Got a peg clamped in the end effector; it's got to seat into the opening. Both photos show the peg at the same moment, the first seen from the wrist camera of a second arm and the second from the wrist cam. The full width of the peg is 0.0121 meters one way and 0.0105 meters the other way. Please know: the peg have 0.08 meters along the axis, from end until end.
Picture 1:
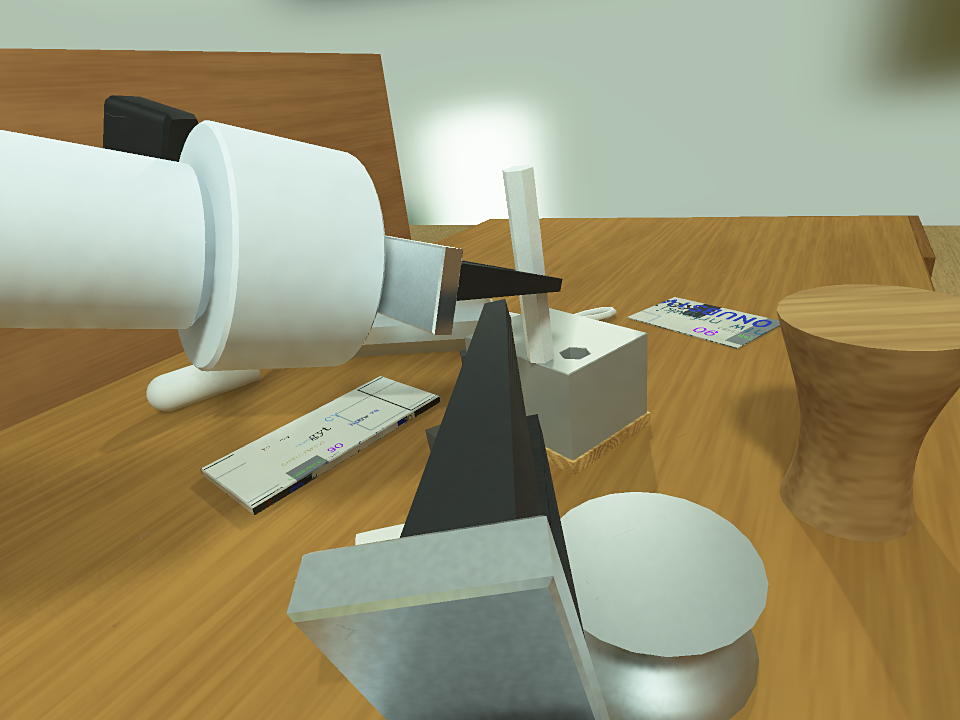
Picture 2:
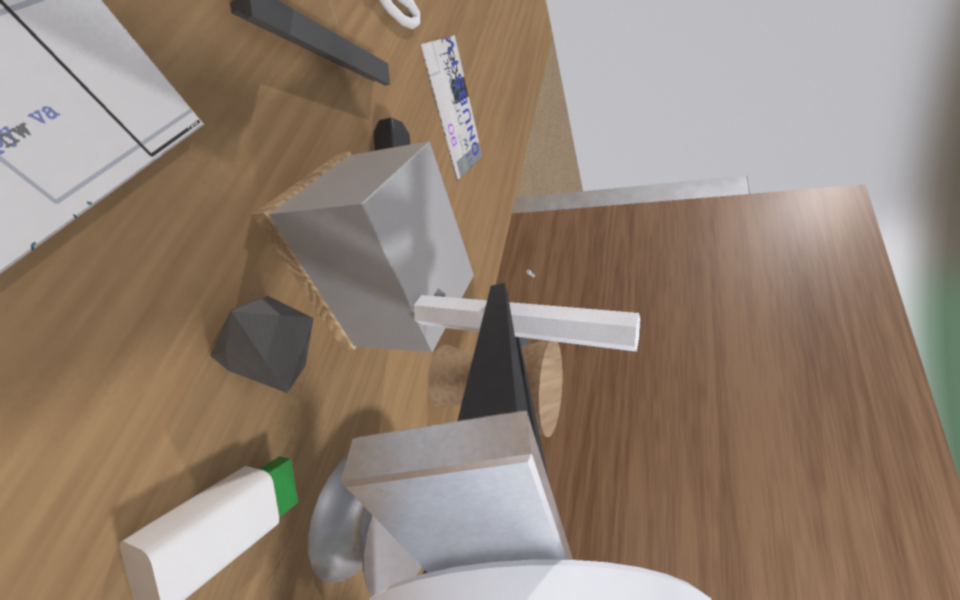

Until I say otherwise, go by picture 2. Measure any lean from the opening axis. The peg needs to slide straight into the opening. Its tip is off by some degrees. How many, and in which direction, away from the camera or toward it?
2 degrees, away from the camera.

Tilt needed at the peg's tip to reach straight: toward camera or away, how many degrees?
Toward, 2°

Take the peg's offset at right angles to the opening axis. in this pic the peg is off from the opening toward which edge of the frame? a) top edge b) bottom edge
b

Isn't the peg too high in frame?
No

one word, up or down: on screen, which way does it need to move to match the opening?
up

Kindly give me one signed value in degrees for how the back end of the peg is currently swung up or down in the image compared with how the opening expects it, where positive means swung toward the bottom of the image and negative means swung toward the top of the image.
+4°

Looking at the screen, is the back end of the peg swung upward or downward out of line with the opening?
downward

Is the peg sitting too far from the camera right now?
No

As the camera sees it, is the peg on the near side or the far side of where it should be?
the near side

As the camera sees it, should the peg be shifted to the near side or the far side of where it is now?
the far side
